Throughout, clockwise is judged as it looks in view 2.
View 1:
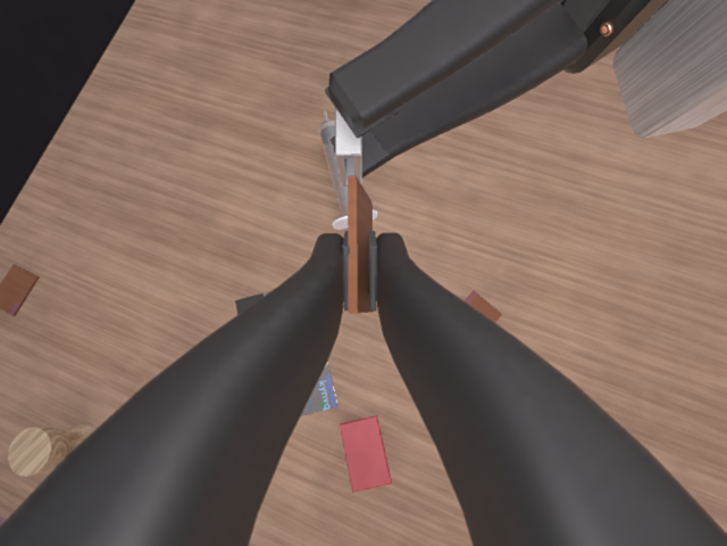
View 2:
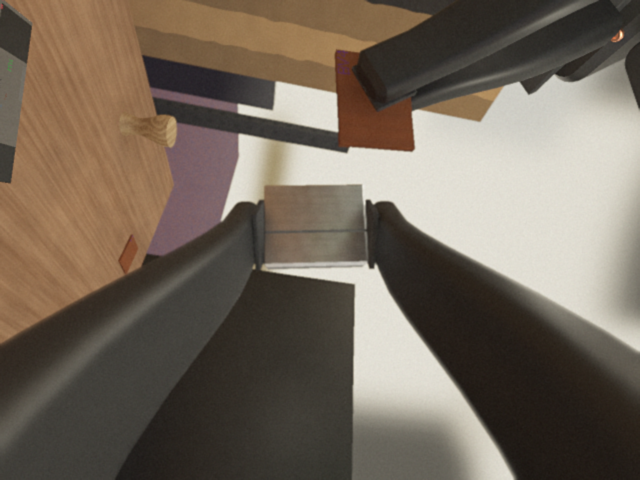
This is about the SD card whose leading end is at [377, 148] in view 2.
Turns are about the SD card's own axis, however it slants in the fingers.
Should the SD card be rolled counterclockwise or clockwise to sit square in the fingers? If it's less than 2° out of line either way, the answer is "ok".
counterclockwise
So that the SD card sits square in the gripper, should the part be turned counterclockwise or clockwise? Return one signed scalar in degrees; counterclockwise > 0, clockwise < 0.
10
